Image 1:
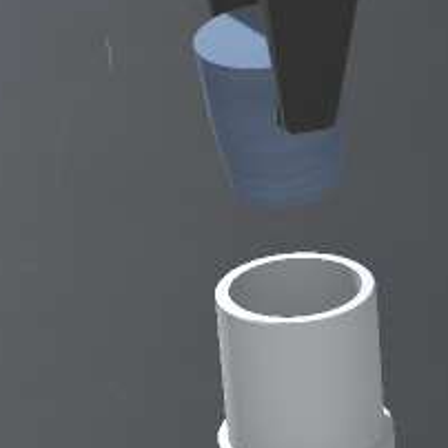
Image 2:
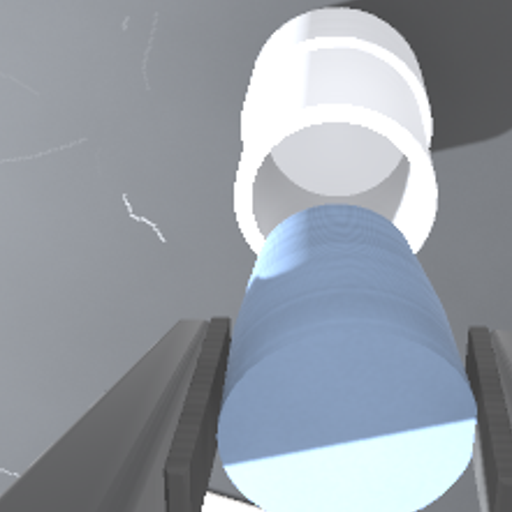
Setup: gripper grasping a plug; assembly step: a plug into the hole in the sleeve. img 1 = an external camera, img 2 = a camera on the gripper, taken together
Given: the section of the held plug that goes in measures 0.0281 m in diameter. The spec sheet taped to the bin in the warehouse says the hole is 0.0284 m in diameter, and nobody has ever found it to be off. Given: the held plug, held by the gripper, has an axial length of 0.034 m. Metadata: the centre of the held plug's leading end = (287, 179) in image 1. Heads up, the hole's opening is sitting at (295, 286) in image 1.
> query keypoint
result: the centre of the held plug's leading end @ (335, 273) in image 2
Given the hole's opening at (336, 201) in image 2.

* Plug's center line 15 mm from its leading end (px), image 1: (278, 117)
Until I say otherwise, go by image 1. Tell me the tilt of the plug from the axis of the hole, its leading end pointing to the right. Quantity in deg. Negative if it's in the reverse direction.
3
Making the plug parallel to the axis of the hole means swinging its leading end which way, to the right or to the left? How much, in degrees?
3° left
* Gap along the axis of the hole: 25.4 mm
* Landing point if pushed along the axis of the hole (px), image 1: (295, 286)
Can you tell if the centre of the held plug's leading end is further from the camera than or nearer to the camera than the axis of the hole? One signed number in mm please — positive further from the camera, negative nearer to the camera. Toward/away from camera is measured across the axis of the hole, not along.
0.0
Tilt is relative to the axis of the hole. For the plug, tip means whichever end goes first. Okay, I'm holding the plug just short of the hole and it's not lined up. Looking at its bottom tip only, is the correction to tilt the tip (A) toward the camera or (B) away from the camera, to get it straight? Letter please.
A
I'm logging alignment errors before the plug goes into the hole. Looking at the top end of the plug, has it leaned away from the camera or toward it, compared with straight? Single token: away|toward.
toward
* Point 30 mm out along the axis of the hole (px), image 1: (286, 159)
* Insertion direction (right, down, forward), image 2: [-0.04, -0.44, 0.90]
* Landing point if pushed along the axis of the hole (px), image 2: (336, 201)
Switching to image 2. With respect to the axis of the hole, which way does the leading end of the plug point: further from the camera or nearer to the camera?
Nearer
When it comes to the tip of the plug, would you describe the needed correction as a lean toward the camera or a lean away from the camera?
Away
